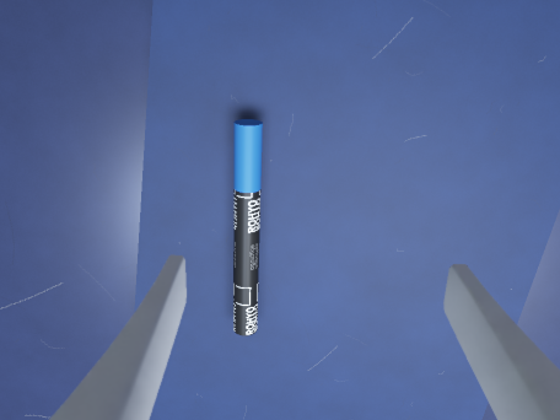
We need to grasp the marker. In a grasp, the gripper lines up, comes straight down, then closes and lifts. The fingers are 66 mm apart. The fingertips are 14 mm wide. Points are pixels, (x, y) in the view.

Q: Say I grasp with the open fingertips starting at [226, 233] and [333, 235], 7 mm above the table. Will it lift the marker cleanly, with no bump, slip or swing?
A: Yes.
